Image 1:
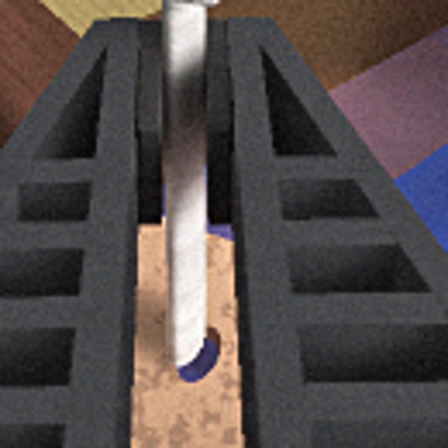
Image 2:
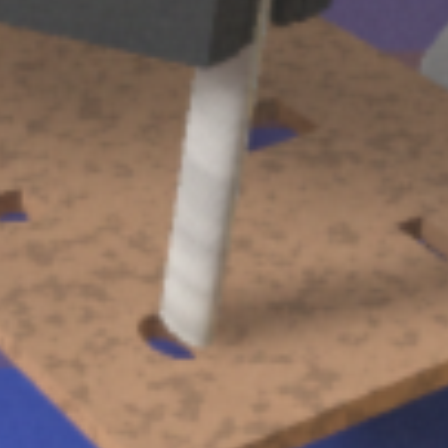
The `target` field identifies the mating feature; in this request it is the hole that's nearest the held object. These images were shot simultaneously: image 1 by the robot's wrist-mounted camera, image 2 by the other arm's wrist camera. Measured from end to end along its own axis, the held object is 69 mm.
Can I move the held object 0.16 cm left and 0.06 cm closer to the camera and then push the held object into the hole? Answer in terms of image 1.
No. That move goes the wrong way. Tilt the held object's upper end 6.3 degrees right and 8.0 degrees closer to the camera, pivoting on its lower end. Move the held object 0.16 cm right and 0.06 cm closer to the camera. Then push it straight in.
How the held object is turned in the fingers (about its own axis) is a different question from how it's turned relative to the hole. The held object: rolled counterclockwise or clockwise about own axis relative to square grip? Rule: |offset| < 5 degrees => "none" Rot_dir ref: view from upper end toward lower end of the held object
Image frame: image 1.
Clockwise
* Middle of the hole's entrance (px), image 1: (199, 353)
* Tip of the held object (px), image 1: (186, 343)
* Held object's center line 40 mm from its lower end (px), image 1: (183, 49)
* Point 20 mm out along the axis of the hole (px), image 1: (216, 238)
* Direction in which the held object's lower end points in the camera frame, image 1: [0.00, 0.86, 0.51]
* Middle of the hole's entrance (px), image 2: (170, 336)
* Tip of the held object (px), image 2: (187, 326)
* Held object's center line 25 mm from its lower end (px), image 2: (225, 76)
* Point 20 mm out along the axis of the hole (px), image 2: (157, 137)
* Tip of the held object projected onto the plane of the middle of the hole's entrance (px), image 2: (187, 331)
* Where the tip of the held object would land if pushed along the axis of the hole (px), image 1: (186, 346)
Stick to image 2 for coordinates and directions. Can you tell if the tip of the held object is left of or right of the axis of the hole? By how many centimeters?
Right, 0.16 cm
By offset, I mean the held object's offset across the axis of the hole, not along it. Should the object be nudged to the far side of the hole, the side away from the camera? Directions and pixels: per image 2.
No
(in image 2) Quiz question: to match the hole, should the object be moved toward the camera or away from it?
Toward it
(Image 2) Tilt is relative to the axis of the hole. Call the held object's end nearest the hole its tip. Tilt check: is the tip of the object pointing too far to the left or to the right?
left
